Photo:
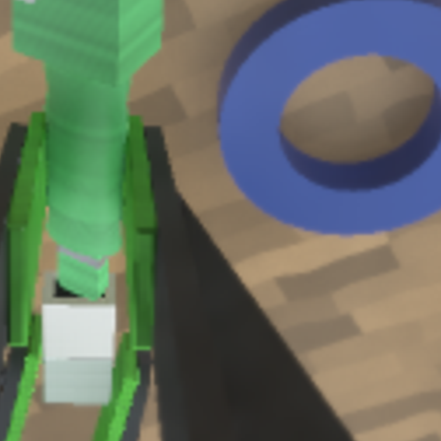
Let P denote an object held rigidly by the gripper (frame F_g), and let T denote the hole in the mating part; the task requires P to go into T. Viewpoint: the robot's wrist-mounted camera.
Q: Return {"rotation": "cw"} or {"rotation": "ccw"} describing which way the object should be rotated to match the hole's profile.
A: {"rotation": "ccw"}

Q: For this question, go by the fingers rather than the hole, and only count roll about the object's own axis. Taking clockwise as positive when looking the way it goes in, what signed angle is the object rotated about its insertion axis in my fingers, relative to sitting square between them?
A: 31°

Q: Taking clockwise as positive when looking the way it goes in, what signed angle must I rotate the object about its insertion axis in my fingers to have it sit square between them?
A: -31°

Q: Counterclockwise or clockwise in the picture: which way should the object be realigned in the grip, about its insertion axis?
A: counterclockwise

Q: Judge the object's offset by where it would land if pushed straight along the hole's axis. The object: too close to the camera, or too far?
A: Too close

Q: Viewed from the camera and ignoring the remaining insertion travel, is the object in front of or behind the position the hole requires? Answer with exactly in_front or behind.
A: in_front
